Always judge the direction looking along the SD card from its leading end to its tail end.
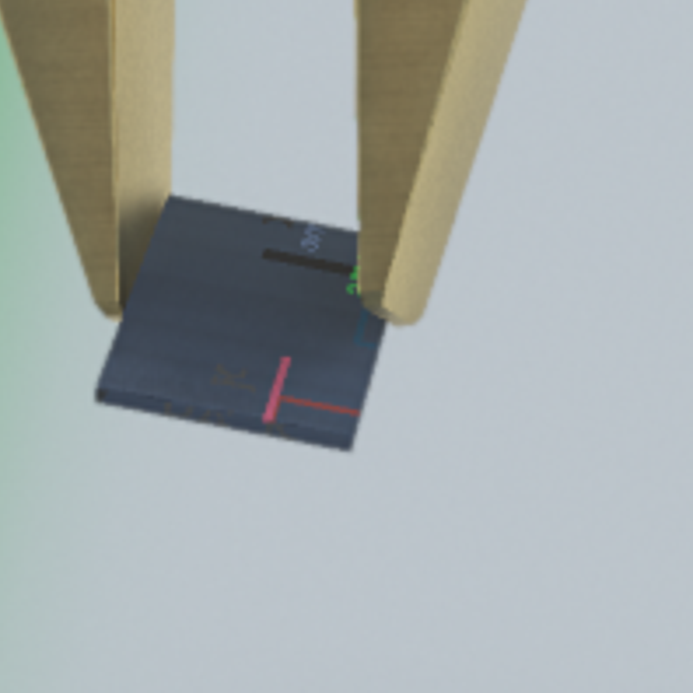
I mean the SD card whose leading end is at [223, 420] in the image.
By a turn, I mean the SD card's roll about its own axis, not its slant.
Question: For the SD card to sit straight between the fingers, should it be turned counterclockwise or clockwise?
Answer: counterclockwise
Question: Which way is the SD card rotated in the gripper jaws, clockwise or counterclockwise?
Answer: clockwise
